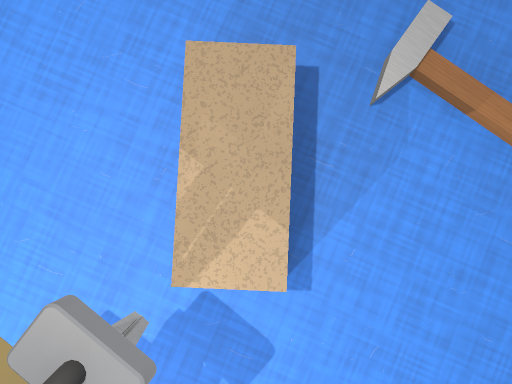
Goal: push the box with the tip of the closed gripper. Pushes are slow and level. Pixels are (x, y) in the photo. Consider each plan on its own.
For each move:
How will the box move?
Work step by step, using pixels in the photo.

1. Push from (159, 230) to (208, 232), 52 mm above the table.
Center of mass: (236, 170)
Looking along the push, its line passes 57 mm right of the center of mass.
Pushing on the right turns it counterclockwise.
Answer: It slides, and turns counterclockwise by about 15° (seen from above).

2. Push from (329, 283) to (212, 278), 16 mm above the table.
Center of mass: (236, 170)
Looking along the push, its line passes 98 mm left of the center of mass.
Pushing on the left turns it clockwise.
Answer: It slides, and turns clockwise by about 30° (seen from above).

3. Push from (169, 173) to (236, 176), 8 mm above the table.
Center of mass: (236, 170)
Looking along the push, its line passes 2 mm right of the center of mass.
That leaves almost no lever to turn it.
Answer: It slides along with almost no turn.

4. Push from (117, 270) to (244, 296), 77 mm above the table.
Center of mass: (236, 170)
Looking along the push, its line passes 104 mm right of the center of mass.
Pushing on the right turns it counterclockwise.
Answer: It slides, and turns counterclockwise by about 25° (seen from above).

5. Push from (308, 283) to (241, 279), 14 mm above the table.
Center of mass: (236, 170)
Looking along the push, its line passes 99 mm left of the center of mass.
Pushing on the left turns it clockwise.
Answer: It slides, and turns clockwise by about 20° (seen from above).
